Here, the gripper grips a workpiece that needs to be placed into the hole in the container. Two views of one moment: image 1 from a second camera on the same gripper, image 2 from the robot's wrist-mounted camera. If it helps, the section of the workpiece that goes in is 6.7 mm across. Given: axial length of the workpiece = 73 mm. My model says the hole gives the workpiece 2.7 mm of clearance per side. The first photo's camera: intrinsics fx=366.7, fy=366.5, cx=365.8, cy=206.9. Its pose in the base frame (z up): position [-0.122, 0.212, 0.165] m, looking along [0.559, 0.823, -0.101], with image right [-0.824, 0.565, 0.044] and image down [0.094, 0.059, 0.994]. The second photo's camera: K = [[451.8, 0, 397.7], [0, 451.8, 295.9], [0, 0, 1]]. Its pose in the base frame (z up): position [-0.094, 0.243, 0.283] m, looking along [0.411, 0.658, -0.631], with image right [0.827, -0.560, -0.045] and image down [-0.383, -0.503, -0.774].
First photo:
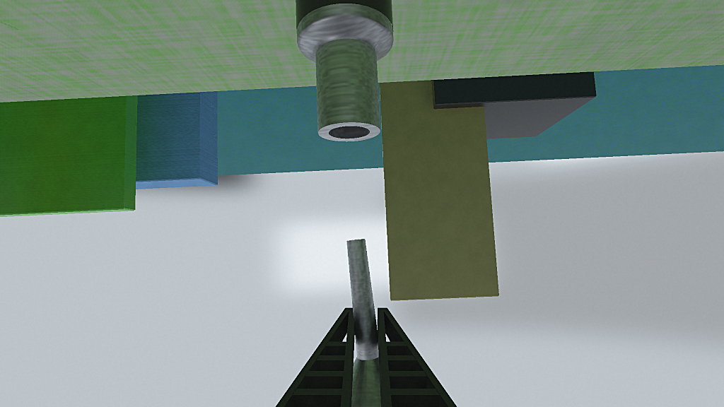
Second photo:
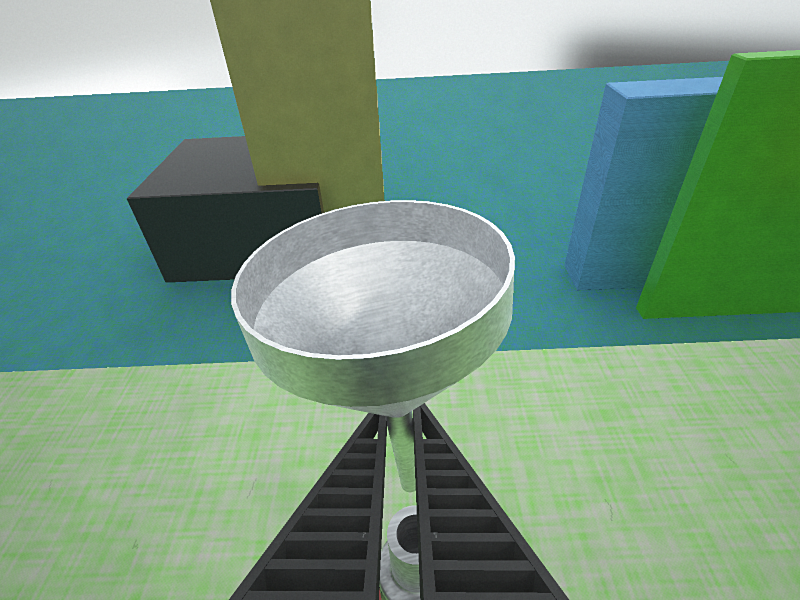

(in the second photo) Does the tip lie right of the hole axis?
No
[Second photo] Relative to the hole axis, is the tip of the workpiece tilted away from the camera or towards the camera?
Towards
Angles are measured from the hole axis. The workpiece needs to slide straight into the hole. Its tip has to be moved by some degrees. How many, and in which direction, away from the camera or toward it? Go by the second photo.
2.9 degrees, away from the camera.
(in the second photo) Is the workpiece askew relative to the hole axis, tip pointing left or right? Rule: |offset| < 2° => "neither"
Right
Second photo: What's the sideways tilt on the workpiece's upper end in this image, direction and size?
Left, 3.9°
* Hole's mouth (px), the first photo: x=349, y=132
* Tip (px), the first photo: x=355, y=239
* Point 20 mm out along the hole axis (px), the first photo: x=352, y=200
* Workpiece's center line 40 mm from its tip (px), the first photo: x=371, y=382
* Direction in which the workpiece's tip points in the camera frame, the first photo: [-0.11, -0.99, 0.05]
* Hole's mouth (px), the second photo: x=415, y=533
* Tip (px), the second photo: x=410, y=483
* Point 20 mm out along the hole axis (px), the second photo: x=413, y=503
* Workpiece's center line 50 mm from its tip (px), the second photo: x=387, y=352
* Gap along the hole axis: 31.5 mm
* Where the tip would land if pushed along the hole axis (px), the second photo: x=413, y=533
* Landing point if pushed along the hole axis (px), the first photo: x=351, y=132
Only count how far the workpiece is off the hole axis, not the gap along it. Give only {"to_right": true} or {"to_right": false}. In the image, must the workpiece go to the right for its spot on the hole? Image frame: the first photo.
{"to_right": false}
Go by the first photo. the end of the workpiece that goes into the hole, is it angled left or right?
left
